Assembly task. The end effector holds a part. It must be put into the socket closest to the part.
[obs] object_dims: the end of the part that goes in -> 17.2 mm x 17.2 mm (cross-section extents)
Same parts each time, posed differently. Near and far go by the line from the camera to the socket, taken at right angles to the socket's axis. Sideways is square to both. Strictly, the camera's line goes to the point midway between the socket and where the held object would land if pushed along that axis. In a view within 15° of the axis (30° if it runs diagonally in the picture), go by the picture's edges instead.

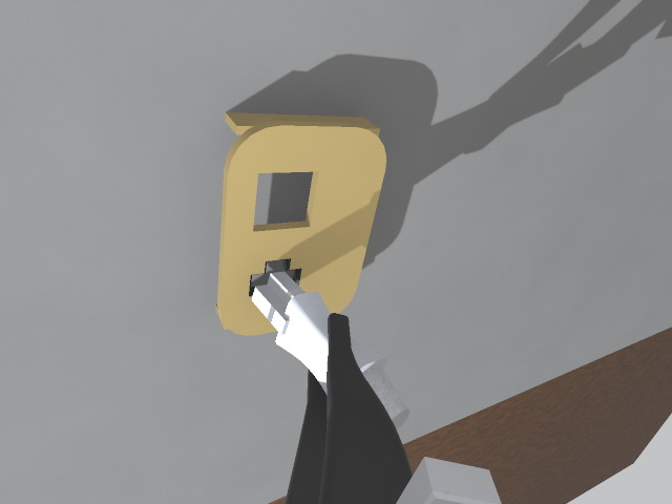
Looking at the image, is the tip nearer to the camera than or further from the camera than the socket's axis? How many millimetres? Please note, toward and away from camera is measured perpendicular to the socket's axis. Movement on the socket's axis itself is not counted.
2.2 mm nearer
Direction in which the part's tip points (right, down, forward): [-0.61, -0.53, 0.59]

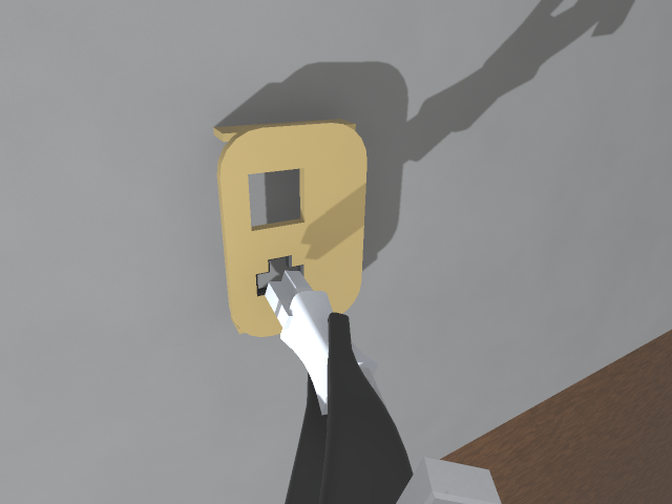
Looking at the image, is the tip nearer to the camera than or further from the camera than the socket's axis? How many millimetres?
4.0 mm nearer
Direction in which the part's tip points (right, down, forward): [-0.44, -0.53, 0.72]

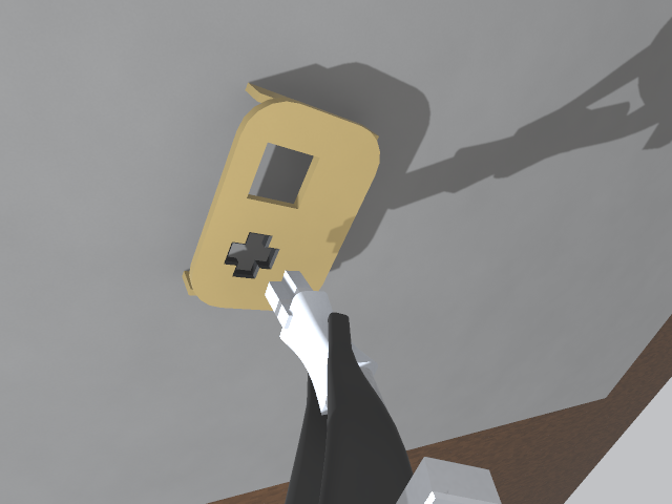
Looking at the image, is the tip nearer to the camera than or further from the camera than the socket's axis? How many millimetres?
9.0 mm further
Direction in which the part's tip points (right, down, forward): [-0.44, -0.53, 0.72]

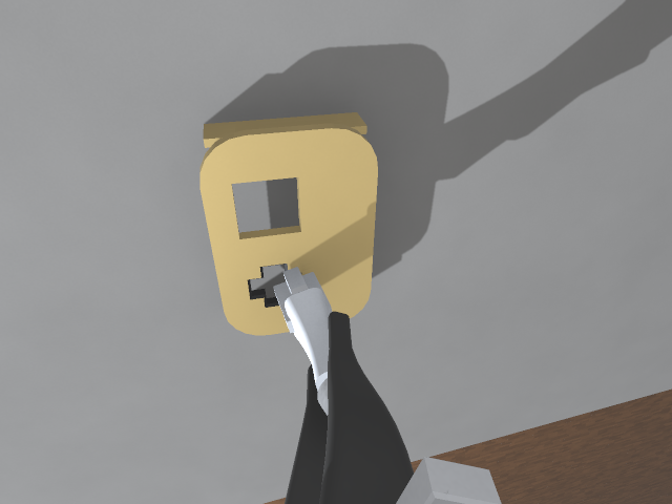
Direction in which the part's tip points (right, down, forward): [-0.34, -0.55, 0.76]

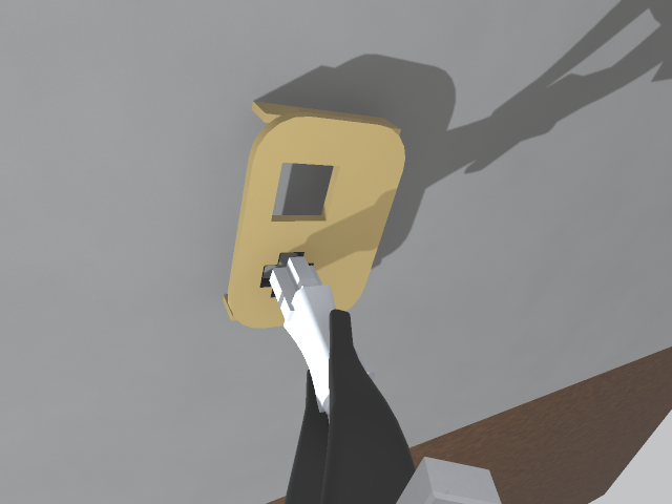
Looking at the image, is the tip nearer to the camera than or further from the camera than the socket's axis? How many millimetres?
3.6 mm nearer
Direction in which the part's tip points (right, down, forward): [-0.38, -0.69, 0.62]

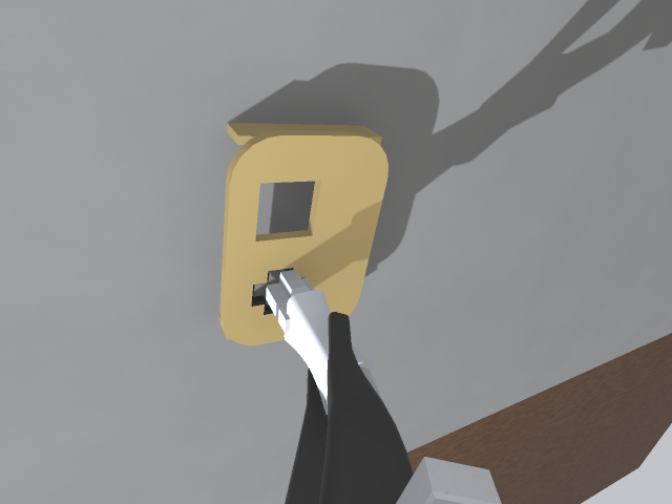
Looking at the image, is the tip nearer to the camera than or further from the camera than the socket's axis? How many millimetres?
0.0 mm
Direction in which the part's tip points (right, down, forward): [-0.44, -0.53, 0.72]

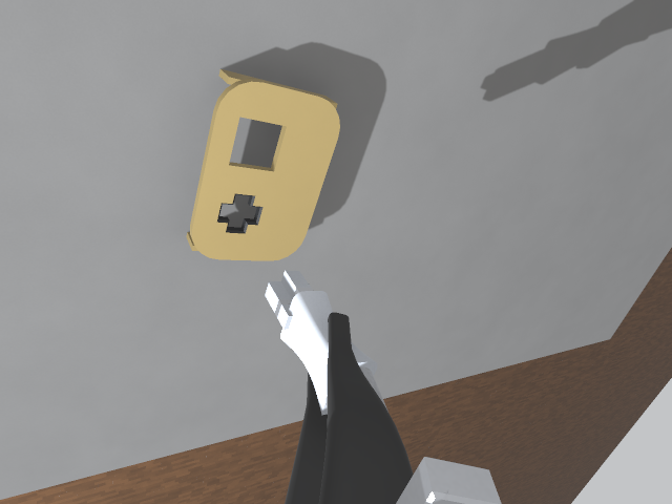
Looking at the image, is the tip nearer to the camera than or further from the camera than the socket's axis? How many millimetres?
0.0 mm
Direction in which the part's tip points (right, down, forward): [-0.44, -0.53, 0.72]

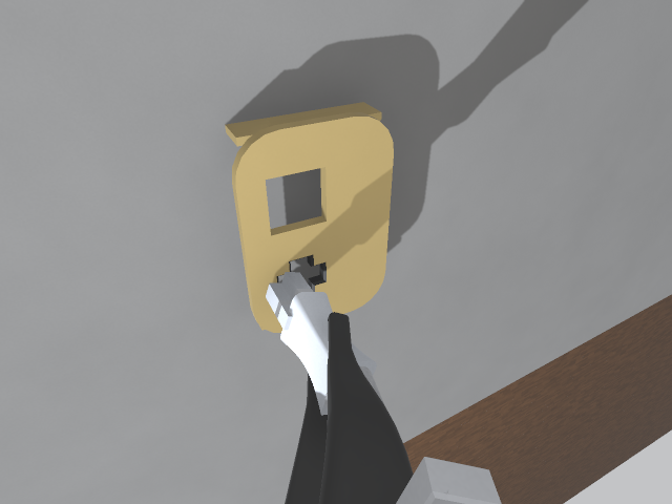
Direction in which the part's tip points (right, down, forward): [-0.43, -0.52, 0.74]
